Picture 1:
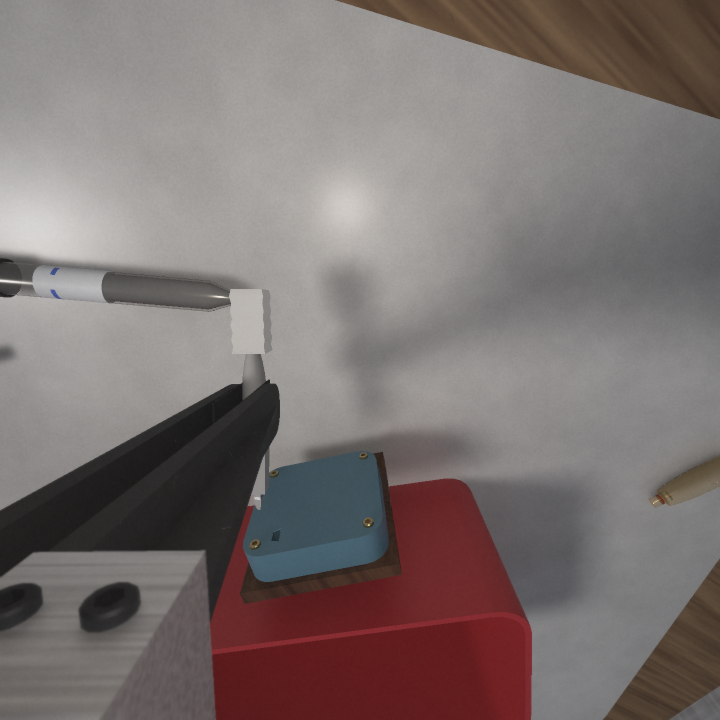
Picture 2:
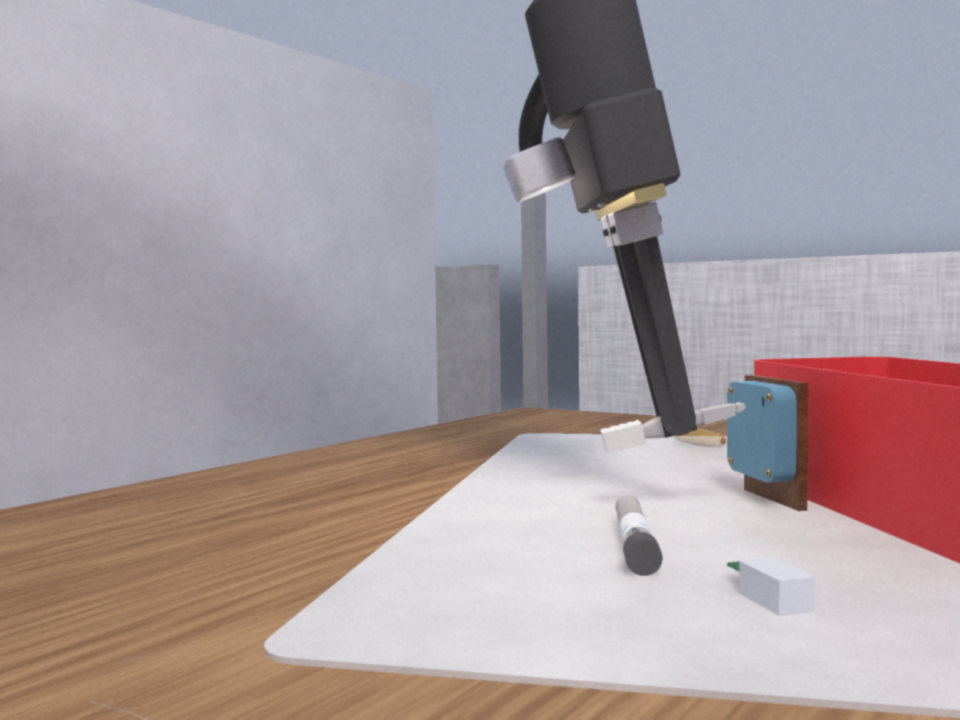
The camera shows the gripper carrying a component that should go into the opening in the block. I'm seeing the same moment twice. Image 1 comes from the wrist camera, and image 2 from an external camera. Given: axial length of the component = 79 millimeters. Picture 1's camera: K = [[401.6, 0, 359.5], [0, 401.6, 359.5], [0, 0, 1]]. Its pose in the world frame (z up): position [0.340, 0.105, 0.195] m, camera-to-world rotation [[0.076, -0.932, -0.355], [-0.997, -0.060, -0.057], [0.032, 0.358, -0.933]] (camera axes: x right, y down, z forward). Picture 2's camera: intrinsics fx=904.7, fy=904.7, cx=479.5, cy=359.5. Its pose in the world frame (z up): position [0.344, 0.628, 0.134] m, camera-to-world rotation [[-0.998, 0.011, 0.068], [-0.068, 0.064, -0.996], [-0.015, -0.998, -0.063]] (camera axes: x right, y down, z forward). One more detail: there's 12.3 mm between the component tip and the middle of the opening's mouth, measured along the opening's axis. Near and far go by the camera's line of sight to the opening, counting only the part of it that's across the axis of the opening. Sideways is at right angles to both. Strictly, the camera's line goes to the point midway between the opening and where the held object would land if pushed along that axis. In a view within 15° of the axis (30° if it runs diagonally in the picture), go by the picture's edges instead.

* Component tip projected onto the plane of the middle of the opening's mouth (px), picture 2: (765, 405)
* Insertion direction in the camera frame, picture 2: [0.98, -0.03, 0.22]

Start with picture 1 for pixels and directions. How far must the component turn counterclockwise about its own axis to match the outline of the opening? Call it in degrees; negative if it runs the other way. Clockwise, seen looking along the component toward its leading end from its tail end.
0
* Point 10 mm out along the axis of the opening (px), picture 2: (746, 402)

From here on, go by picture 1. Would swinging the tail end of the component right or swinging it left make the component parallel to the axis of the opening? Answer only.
Left
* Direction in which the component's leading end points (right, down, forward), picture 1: [0.01, 0.99, 0.13]
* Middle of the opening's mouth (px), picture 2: (762, 401)
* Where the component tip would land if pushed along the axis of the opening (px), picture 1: (269, 533)
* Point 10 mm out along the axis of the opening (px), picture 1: (268, 514)
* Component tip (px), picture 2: (745, 406)
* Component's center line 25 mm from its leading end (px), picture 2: (700, 417)

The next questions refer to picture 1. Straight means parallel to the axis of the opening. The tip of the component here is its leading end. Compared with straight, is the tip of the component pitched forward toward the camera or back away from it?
The tip is pitched forward toward the camera.

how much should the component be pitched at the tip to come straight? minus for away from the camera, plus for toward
-8°
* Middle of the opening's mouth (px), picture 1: (275, 535)
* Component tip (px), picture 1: (259, 508)

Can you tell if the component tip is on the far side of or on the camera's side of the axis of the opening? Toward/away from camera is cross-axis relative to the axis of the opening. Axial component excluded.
Far side

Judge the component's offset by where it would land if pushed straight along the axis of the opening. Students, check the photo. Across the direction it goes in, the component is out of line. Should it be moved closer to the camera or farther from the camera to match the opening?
Closer

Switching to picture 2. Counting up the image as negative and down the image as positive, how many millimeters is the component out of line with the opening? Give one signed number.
+1.9 mm
